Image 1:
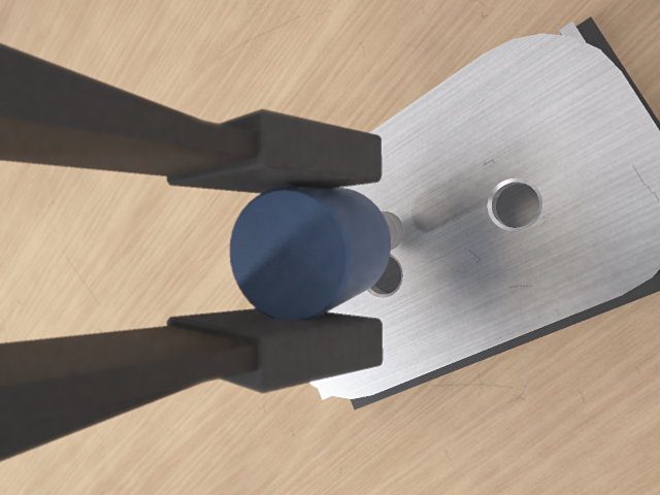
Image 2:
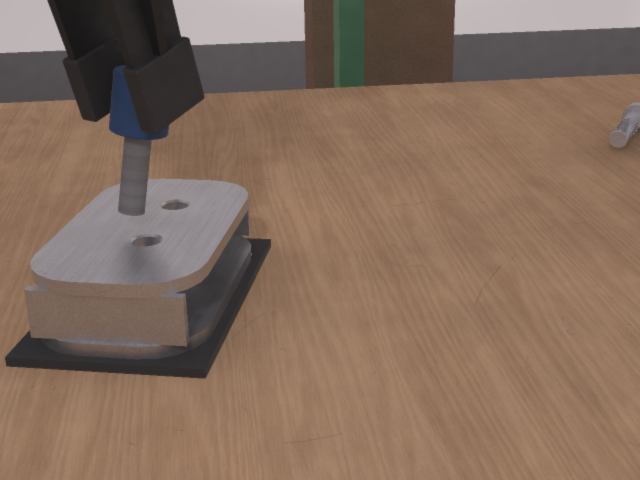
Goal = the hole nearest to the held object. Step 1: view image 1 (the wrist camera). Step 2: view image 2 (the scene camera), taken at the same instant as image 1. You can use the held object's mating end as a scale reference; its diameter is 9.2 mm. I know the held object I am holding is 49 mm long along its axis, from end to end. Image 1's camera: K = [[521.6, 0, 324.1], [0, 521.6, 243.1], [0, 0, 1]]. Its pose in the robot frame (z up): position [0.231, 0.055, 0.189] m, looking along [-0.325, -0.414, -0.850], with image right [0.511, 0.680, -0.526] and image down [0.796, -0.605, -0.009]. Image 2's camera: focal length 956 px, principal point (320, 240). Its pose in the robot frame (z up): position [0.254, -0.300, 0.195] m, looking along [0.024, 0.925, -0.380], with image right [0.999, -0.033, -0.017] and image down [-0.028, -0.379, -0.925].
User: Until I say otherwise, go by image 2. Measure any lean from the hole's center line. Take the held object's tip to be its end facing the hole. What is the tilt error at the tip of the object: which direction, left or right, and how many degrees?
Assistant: Left, 10°
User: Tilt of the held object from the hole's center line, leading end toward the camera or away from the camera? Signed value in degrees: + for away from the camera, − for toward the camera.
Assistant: -1
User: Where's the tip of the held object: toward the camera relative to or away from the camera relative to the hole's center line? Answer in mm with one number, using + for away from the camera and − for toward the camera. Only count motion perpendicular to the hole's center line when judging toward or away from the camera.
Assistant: 10.5
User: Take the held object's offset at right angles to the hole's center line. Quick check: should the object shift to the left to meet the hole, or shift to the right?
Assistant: It should shift to the right.
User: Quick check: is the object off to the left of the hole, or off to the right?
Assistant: It's off to the left.
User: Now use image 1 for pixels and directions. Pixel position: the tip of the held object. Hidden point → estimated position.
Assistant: (384, 231)
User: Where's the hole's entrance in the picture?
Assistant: (381, 274)
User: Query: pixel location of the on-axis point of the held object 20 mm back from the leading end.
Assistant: (354, 238)
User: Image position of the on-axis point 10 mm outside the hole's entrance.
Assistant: (362, 276)
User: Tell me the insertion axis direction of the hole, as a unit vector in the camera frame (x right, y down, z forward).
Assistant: [0.53, 0.01, 0.85]
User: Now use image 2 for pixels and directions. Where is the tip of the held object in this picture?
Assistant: (131, 211)
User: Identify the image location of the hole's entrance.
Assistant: (146, 240)
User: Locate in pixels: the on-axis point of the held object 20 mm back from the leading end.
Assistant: (136, 156)
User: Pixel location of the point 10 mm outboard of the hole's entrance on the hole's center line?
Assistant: (143, 212)
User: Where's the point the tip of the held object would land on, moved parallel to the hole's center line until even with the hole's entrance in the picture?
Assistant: (133, 230)
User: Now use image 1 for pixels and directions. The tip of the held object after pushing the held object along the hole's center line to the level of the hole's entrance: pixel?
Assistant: (397, 232)
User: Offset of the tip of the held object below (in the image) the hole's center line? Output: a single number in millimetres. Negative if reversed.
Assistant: -10.4
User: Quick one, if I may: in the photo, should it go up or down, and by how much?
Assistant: Down, 10.4 mm
